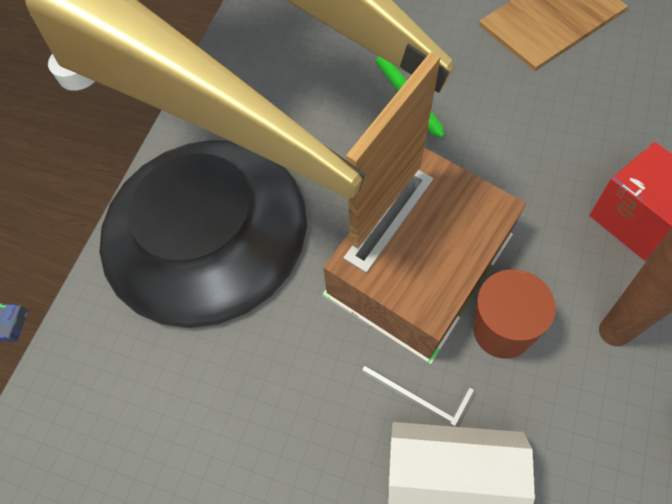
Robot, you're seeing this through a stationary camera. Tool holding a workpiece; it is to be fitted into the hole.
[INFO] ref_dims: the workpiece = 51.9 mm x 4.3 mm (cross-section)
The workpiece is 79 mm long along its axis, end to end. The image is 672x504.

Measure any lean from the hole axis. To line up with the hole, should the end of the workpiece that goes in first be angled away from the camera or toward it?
toward

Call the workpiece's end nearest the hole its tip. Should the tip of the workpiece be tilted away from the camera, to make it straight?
No

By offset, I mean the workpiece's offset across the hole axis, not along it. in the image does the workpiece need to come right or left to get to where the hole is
right

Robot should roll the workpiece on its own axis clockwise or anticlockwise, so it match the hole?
anticlockwise
